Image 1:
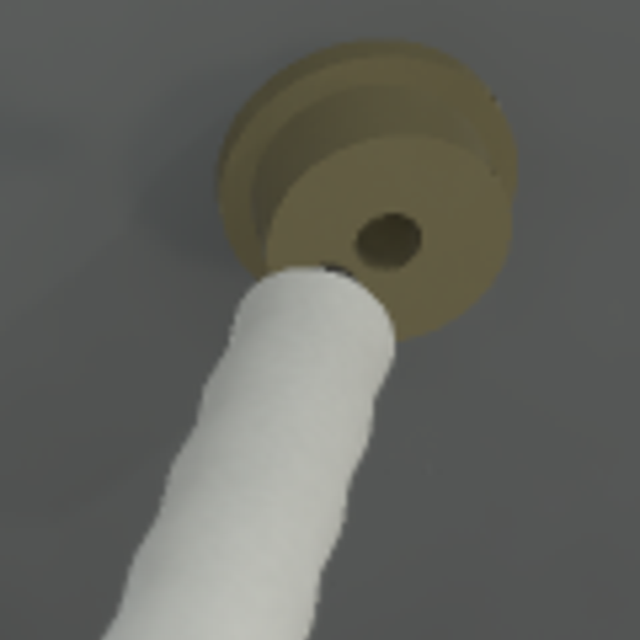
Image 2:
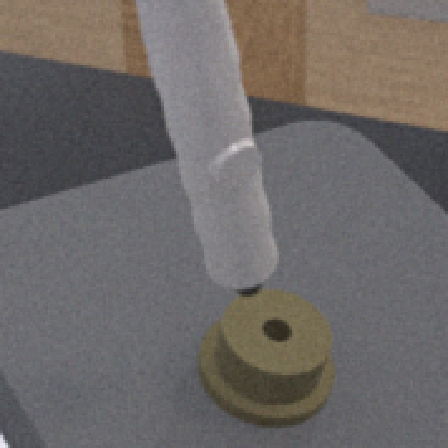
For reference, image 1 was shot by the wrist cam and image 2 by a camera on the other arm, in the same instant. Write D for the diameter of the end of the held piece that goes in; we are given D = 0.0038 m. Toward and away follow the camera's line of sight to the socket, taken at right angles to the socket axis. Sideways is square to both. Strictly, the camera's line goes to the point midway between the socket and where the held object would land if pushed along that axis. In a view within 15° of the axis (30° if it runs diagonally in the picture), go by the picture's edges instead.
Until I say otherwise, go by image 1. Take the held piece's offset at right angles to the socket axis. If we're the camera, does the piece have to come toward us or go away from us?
away from us
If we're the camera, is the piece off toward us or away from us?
toward us
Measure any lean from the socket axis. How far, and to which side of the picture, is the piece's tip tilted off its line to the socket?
18.2° to the right
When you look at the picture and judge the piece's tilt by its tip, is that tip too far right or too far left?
The tip is too far right.
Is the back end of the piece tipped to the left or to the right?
left
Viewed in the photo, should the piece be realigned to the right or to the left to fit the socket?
Right
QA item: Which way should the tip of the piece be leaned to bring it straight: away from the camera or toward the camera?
The tip should be leaned 8.7° toward the camera.
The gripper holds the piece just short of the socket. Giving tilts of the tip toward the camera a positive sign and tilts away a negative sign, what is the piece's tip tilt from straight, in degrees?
-8.7°
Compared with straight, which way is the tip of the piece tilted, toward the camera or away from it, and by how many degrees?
Away from the camera, 8.7°
